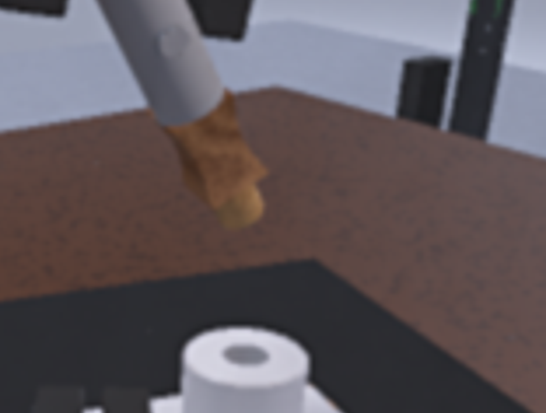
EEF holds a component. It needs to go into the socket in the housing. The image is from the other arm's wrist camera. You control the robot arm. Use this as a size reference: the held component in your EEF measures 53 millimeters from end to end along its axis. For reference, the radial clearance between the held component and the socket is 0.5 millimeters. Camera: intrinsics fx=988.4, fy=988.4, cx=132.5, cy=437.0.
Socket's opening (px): [245, 355]
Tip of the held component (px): [242, 215]
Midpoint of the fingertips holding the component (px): [118, 22]
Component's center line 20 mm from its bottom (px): [185, 94]
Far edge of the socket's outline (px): [246, 344]
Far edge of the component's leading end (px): [241, 202]
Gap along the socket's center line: 2.2 cm
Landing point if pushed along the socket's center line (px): [232, 355]
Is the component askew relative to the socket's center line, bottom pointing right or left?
Right
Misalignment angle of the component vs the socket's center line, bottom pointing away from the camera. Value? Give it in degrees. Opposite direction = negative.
+17.3
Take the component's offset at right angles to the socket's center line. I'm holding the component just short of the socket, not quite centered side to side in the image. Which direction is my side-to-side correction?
Rightward.
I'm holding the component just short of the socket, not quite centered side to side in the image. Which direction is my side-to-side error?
Leftward.
